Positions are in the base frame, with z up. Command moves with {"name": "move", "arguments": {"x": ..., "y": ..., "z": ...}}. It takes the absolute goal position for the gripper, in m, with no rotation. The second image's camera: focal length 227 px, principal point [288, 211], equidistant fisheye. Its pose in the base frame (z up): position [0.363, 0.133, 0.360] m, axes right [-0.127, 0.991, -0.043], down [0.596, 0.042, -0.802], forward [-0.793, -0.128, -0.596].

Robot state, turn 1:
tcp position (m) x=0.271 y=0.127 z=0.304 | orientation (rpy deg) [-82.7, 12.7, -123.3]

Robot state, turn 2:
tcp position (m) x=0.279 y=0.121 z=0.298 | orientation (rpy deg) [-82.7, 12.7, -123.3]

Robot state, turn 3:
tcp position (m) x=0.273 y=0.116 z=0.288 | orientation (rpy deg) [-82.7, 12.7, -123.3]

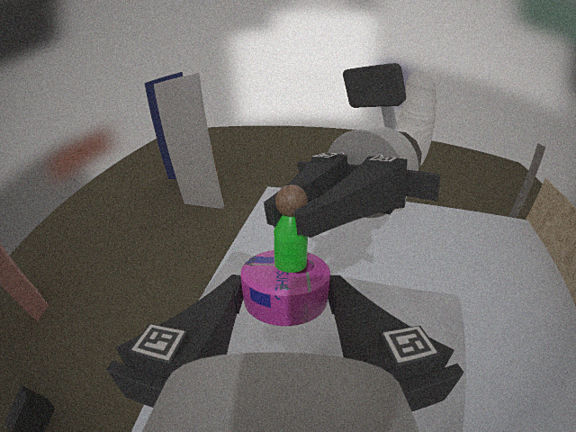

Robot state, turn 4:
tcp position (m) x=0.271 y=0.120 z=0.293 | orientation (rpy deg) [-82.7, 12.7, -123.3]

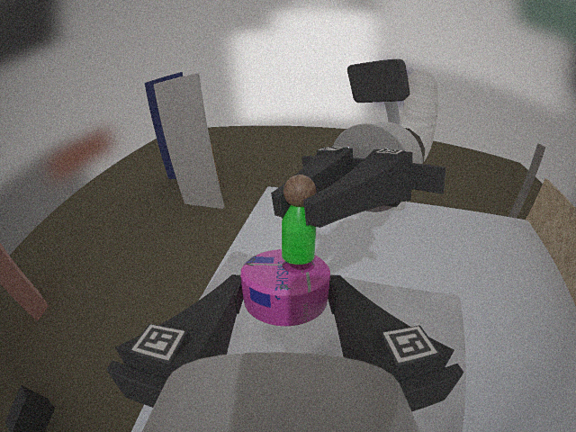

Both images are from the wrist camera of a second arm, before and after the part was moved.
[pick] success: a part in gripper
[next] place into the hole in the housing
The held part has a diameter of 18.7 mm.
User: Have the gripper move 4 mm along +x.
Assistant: {"name": "move", "arguments": {"x": 0.275, "y": 0.120, "z": 0.293}}
